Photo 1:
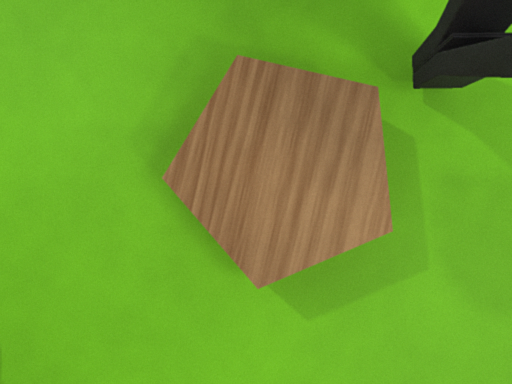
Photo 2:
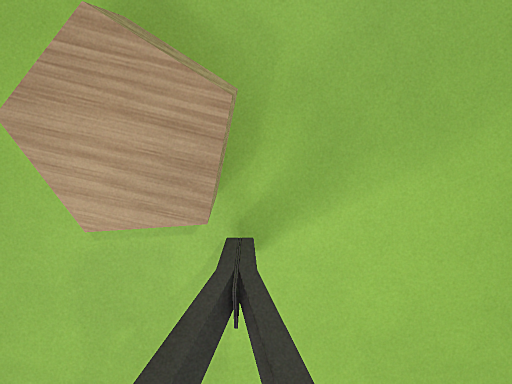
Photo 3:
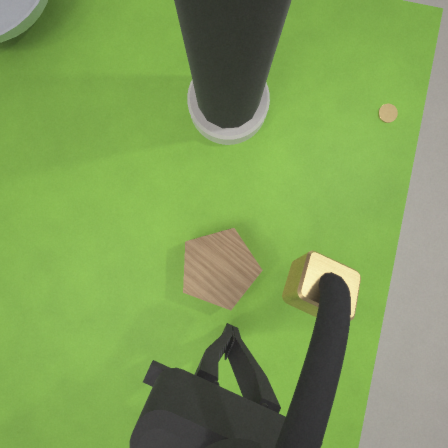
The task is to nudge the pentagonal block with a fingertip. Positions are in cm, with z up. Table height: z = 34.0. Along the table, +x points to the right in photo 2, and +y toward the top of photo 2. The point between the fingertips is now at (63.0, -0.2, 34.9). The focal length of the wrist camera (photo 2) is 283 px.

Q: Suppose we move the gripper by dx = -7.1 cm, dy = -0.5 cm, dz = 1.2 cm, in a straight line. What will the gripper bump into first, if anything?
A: Nothing

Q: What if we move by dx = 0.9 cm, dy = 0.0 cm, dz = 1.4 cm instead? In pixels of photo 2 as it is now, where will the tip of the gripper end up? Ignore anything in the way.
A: (258, 271)

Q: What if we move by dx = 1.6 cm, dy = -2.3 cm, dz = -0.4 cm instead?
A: (269, 283)

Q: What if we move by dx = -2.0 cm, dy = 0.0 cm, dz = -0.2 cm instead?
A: (203, 252)

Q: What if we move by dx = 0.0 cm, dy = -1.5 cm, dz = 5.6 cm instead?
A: (232, 379)

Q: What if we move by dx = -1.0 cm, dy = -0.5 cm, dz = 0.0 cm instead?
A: (221, 261)
